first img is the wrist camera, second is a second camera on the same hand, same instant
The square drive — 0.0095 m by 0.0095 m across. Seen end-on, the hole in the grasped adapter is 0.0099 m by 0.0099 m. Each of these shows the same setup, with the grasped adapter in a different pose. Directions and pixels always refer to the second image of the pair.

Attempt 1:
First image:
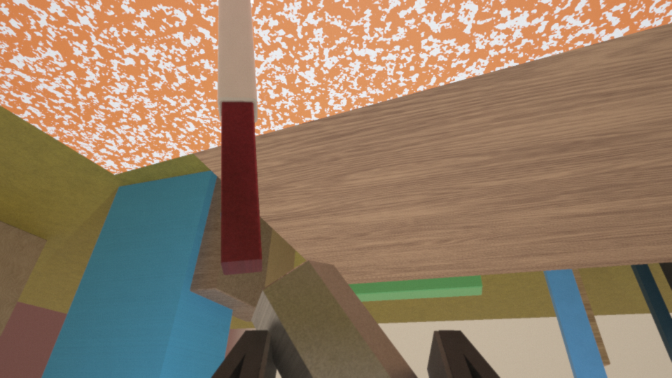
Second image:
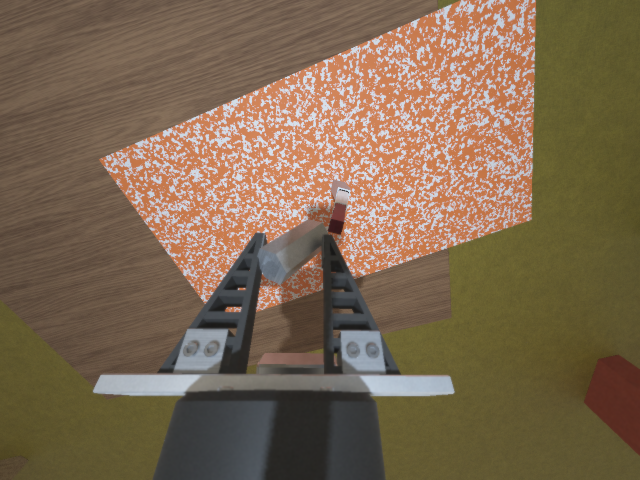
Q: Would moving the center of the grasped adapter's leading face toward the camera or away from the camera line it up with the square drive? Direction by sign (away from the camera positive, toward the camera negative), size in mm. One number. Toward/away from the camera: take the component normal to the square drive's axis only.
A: -6.1
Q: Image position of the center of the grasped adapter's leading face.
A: [316, 234]
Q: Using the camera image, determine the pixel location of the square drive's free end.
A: [335, 226]
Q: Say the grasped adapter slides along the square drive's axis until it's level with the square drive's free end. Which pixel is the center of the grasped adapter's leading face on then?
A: [318, 229]

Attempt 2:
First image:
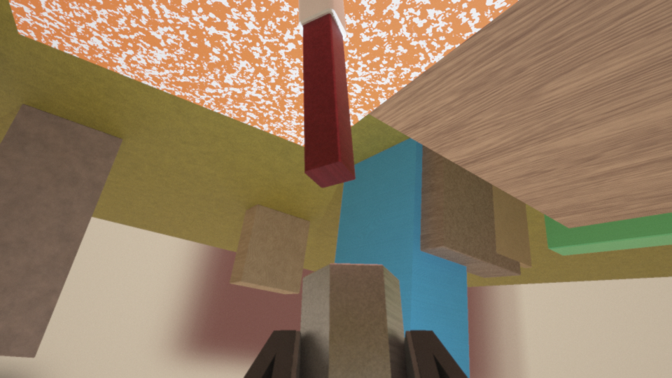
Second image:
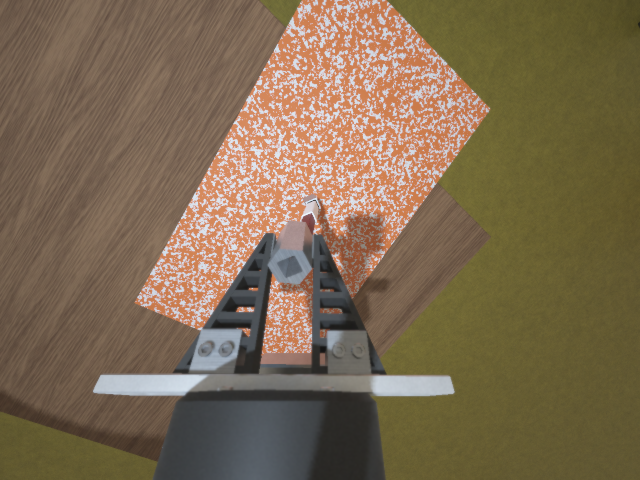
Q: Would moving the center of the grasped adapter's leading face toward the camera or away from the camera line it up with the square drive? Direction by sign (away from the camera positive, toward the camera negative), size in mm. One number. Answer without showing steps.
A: 6.2
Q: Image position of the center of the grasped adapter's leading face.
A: [296, 234]
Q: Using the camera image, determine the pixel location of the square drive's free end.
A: [304, 235]
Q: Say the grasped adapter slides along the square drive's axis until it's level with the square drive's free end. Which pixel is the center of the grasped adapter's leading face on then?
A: [300, 225]

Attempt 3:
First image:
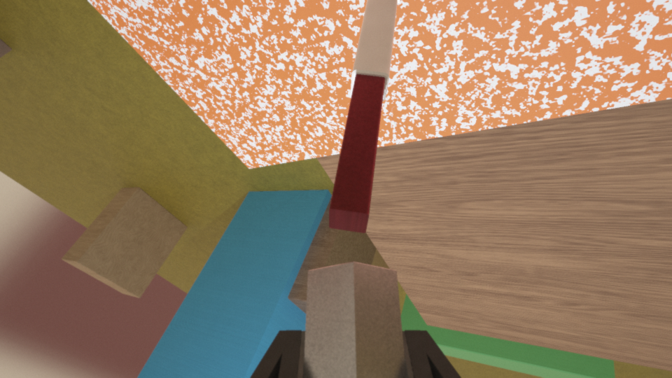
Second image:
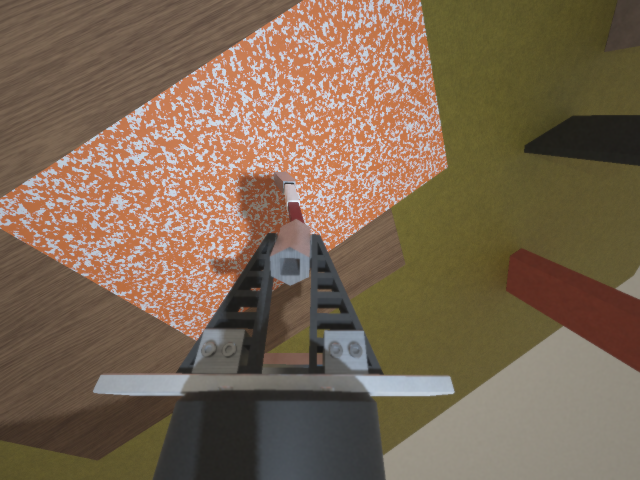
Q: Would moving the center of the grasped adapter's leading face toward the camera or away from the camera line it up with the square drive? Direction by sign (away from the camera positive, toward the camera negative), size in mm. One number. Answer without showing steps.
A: 3.0
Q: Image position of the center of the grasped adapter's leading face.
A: [296, 234]
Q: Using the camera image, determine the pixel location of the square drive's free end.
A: [298, 229]
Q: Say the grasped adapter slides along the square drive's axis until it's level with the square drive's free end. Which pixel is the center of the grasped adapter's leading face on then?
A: [294, 226]

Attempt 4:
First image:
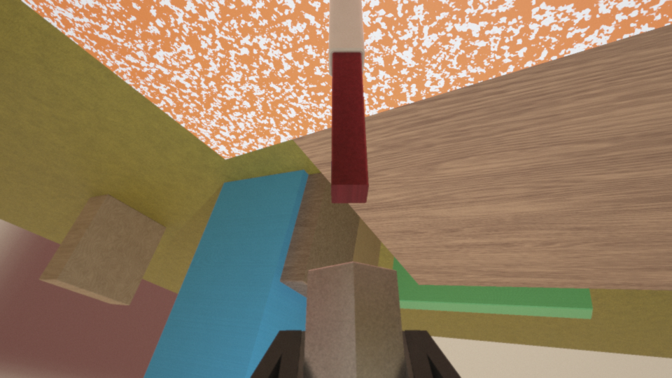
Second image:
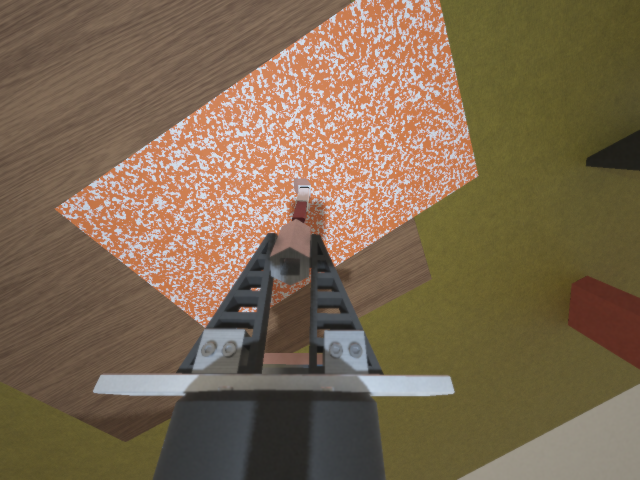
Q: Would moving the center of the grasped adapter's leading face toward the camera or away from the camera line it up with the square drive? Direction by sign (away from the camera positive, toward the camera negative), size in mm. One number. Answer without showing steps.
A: 0.0
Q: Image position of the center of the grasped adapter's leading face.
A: [296, 234]
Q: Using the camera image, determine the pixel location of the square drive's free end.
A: [298, 223]
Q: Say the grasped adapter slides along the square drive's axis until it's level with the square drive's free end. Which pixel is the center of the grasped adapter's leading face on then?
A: [298, 223]
